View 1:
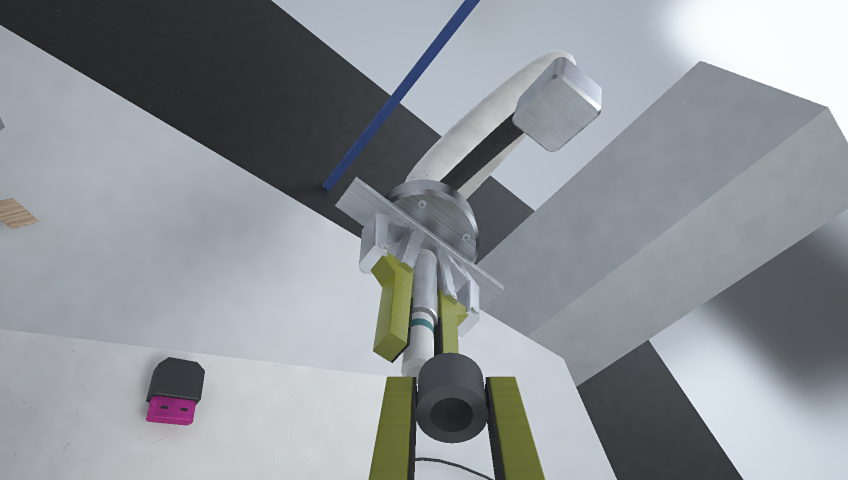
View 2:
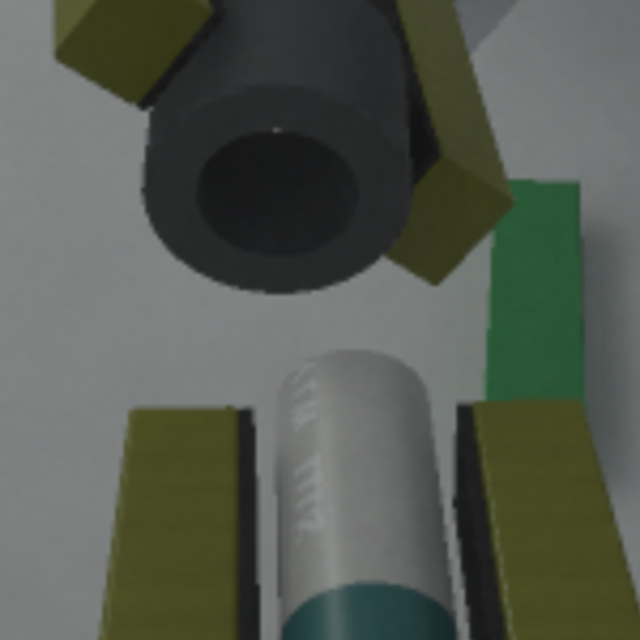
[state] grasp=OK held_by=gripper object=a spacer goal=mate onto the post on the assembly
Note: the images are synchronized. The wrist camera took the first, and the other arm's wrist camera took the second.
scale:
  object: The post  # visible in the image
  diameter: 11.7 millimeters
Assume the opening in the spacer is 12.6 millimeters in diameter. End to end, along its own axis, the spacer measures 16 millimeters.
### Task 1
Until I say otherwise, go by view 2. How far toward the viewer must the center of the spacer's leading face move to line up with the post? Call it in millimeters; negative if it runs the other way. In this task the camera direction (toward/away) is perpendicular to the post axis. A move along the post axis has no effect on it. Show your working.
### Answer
View 2: leading end at (276, 195), post at (350, 387)
View 1: leading end at (450, 379), post at (417, 375)
Let g be the gap along the axis, d the offset away from view 2's camera, and s the offset to the right in view 2
s ≈ -5.0 mm
In view 2 it looks 14.6 mm out along the axis: 0.71 g - 0.7 d - 0.02 s = 14.6
In view 1 it looks 0.9 mm out along the axis: 0.64 g + 0.62 d - 0.46 s = 0.9
Solving: g = 9.0 mm, d = -11.6 mm
So: -11.6
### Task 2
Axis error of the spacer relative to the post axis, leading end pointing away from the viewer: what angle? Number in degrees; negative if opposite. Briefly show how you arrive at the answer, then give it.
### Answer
Leading end at (276, 195)
10 mm back along its center line: (279, 115)
If it were straight, that would be at (274, 117)
The difference has a component of 1.0 px toward the viewer
At about 9.74 px/mm, that's 1.0 / 9.74 = 0.1 mm
Its tail end leans asin(0.1 / 10) = 1° that way, so its leading end points away from the viewer
So: +1
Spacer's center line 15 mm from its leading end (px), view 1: (451, 412)
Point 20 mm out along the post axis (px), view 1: (415, 418)
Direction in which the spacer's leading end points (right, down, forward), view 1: [0.04, -0.34, 0.94]
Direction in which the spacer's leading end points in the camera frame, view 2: [-0.04, 0.50, -0.87]
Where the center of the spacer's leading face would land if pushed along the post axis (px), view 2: (278, 274)
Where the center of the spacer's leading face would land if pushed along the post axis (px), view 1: (449, 361)
